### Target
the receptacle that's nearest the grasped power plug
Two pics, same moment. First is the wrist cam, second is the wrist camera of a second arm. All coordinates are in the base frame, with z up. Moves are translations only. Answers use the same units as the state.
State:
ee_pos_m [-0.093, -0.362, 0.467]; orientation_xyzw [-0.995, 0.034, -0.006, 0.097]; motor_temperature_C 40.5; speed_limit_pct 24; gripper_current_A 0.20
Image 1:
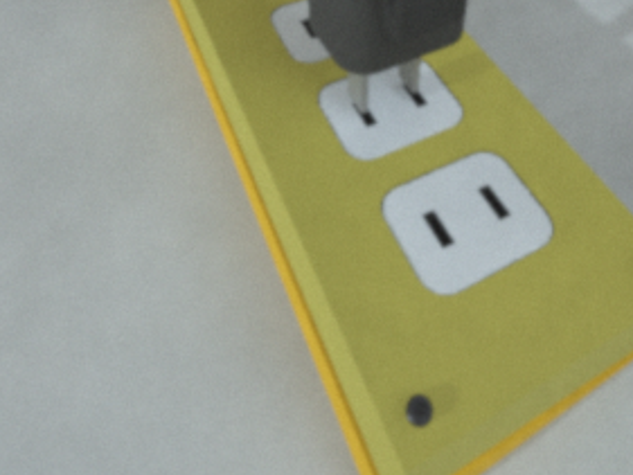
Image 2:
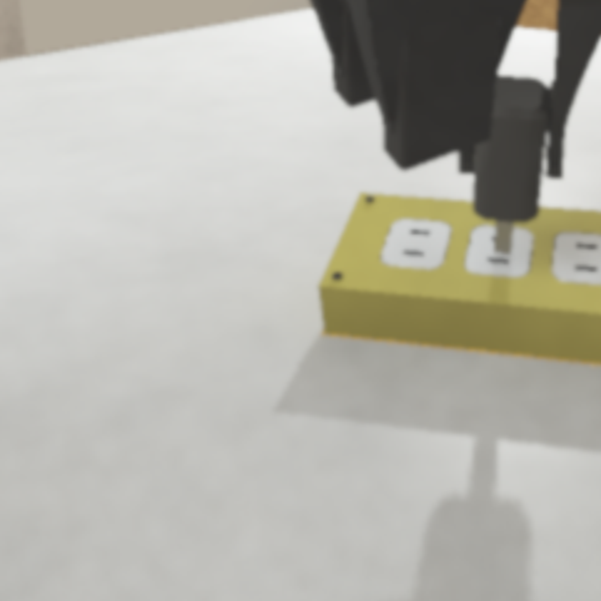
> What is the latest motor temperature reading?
40.5 C
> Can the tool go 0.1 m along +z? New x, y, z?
[-0.093, -0.362, 0.567]
